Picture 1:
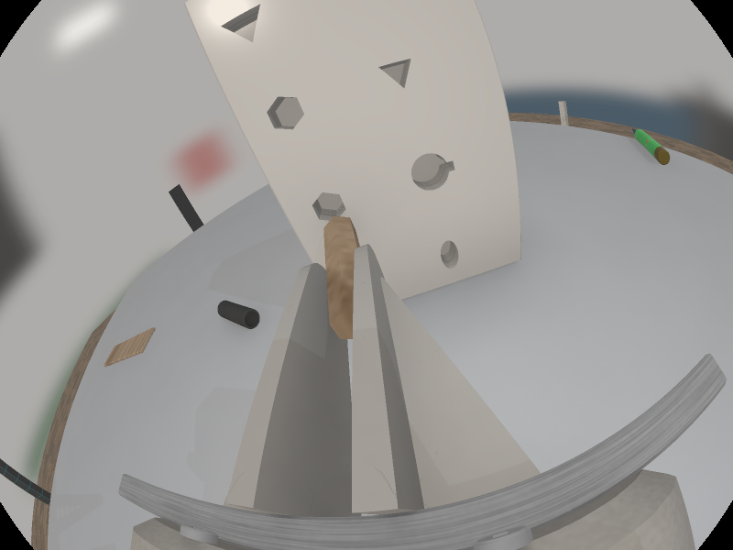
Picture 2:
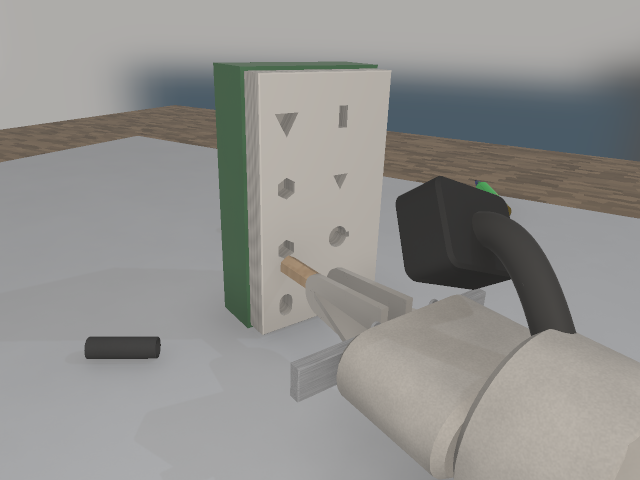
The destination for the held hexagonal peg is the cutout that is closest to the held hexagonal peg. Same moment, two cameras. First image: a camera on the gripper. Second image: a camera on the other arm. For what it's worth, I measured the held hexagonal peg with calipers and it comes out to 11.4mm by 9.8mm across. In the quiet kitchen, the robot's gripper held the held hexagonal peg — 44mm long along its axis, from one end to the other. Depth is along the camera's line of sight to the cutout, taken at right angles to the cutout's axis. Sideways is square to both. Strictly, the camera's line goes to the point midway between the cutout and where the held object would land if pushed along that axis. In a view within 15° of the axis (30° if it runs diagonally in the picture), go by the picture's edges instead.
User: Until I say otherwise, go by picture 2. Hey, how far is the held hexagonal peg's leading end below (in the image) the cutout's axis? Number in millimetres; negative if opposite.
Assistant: 6.4

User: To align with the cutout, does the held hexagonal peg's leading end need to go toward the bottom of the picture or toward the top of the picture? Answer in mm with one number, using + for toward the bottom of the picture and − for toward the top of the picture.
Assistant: -6.4

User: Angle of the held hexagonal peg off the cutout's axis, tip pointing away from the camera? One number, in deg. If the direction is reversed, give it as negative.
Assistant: -6

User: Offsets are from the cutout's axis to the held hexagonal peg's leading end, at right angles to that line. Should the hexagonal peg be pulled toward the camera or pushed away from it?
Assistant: pulled

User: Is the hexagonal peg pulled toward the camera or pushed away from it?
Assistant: pushed

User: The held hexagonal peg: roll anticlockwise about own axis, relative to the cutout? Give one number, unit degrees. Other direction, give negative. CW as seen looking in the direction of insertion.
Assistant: 0

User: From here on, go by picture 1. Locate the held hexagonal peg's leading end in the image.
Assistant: (339, 229)

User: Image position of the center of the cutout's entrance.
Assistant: (329, 207)

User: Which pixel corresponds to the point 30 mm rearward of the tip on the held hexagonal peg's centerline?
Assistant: (348, 284)

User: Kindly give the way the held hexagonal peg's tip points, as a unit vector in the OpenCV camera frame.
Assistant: [-0.16, -0.62, 0.77]

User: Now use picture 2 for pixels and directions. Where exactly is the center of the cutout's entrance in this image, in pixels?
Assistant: (286, 249)

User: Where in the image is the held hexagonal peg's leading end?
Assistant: (287, 264)

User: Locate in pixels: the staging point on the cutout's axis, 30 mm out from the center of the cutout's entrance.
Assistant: (318, 269)

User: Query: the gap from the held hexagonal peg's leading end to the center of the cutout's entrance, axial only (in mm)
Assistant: 1.1 mm

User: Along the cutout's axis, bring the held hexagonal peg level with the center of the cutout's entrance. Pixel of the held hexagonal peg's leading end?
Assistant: (286, 263)

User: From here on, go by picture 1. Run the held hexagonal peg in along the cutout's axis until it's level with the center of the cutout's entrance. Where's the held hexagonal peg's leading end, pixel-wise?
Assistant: (339, 228)

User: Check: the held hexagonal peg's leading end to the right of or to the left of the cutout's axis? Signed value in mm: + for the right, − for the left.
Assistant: 4.5

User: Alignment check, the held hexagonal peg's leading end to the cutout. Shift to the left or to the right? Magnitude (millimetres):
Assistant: Left, 4.5 mm
